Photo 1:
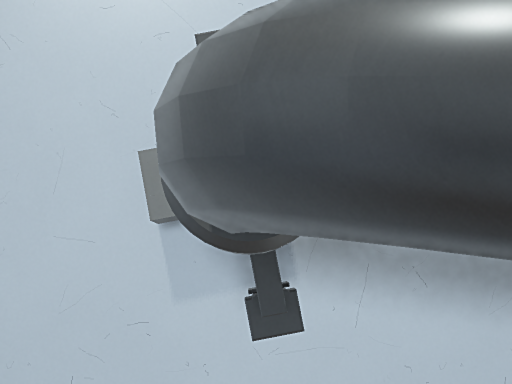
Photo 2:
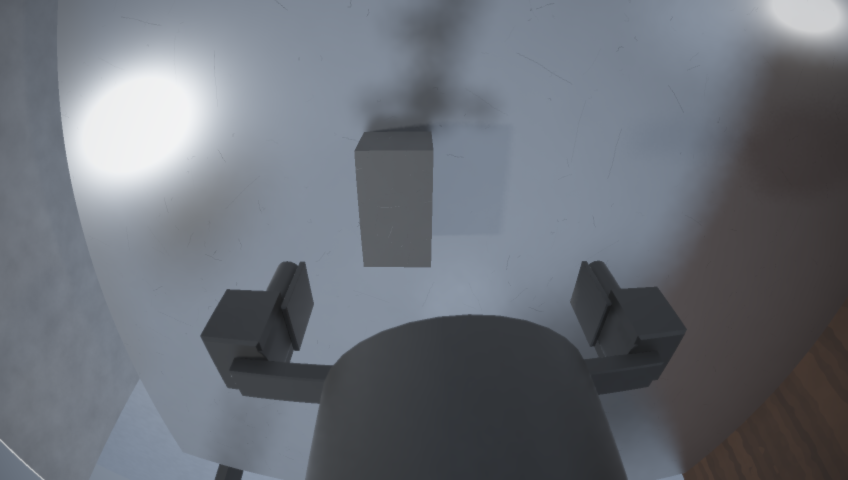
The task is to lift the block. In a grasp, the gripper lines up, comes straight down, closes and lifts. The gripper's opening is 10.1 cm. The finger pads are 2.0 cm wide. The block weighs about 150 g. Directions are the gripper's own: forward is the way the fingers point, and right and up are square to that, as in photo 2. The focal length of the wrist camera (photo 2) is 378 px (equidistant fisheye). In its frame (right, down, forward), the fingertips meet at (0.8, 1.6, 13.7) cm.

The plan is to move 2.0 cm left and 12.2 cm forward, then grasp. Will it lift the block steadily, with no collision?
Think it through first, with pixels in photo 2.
Open fingertips: (327, 167) and (481, 167)
Their height above the table: 2.2 cm
Way in: clear.
The fingers overlap it by 2.0 cm from their tips.
Width at the pads: 4.7 cm
Once gripped, the pads press on it head-on.
Weight: about 150 g
Center of mass: (397, 199), 2.4 cm horizontally from the middle of where it's gripped
The pads can hold that.
Answer: Yes.
